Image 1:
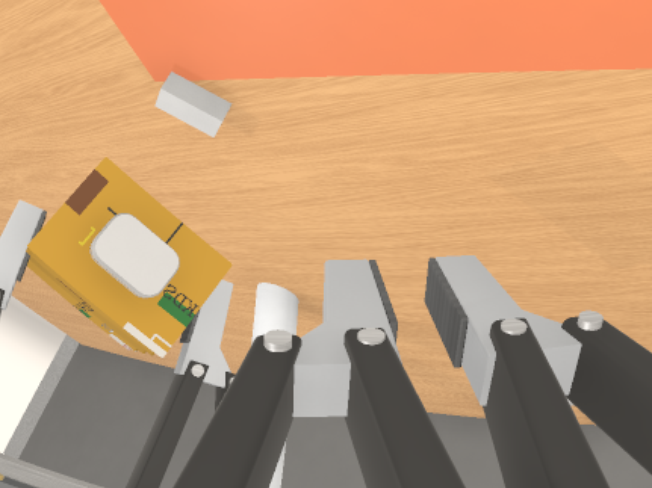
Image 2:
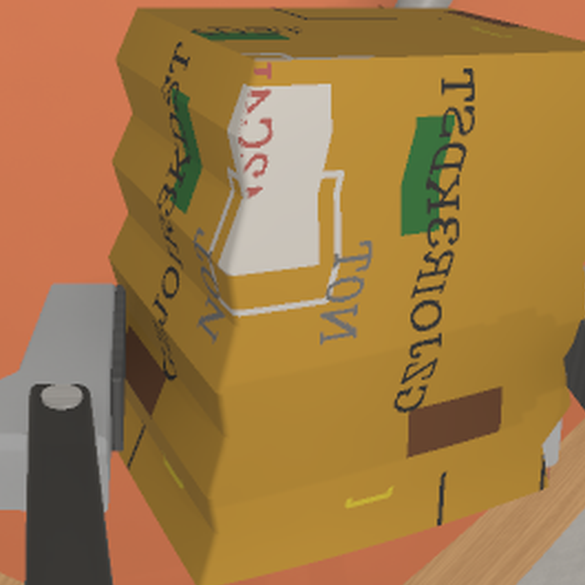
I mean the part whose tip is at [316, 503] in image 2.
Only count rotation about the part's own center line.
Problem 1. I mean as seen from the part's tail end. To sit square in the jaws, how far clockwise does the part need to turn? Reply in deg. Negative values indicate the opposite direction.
+19.0

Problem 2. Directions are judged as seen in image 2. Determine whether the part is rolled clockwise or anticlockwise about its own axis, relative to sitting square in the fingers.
anticlockwise

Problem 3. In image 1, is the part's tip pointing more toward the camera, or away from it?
toward

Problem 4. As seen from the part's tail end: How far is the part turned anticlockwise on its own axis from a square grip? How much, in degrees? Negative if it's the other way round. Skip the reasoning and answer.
+19.0
